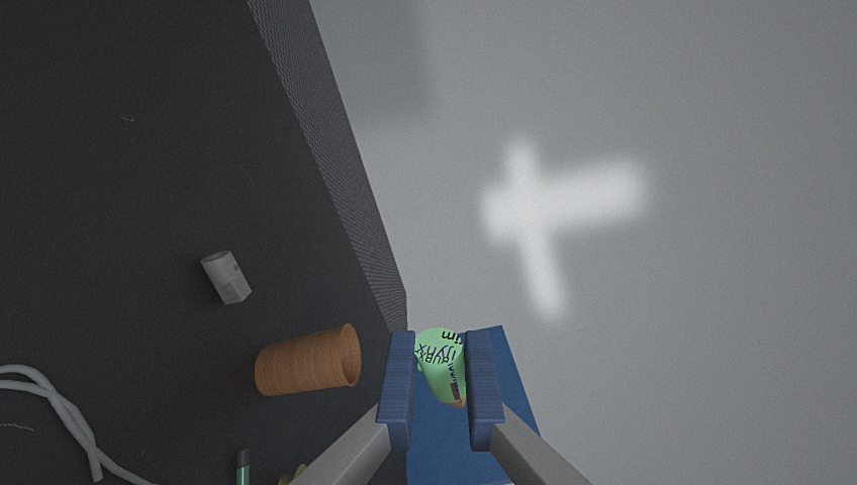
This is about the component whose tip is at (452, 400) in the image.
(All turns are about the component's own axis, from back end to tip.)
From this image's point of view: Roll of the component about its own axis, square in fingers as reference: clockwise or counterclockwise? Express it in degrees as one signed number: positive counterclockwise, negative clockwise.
-18.2
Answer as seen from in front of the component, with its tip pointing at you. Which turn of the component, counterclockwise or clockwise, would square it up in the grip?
clockwise
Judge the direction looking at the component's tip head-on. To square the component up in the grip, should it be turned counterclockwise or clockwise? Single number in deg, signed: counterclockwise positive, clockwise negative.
-18.2
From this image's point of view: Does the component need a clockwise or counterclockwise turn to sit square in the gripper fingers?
counterclockwise
